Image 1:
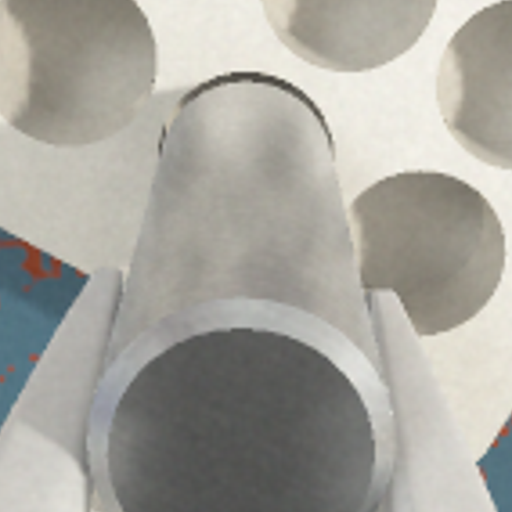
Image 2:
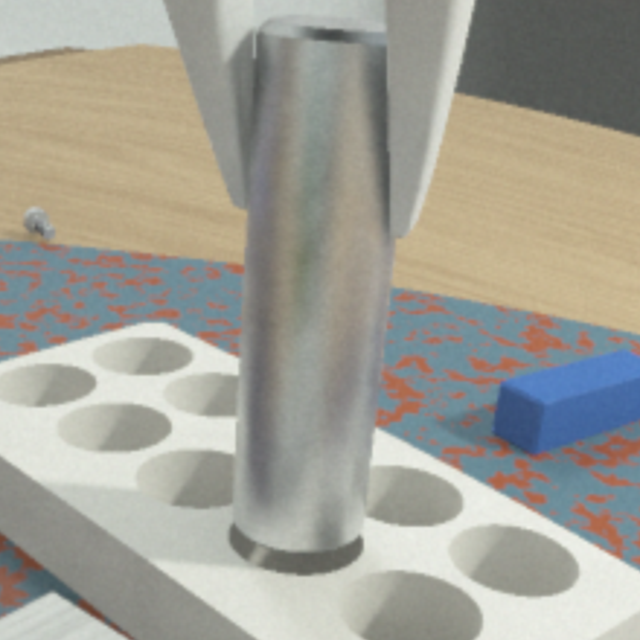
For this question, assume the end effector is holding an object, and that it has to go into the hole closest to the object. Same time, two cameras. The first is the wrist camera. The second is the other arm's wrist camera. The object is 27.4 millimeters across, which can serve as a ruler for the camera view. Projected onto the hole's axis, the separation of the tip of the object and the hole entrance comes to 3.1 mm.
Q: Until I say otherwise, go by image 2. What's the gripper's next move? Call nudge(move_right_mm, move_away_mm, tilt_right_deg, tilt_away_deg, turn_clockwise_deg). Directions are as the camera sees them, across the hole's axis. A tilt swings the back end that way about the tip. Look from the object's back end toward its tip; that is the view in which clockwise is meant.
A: nudge(0.0, 0.0, 0, 0, 0)
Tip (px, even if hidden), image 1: (246, 163)
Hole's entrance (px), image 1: (246, 158)
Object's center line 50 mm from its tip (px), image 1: (244, 262)
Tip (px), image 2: (297, 525)
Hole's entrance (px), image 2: (296, 538)
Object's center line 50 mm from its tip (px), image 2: (315, 299)
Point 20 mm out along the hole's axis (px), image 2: (303, 453)
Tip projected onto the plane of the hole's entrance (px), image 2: (296, 538)
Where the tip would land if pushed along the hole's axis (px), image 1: (246, 158)
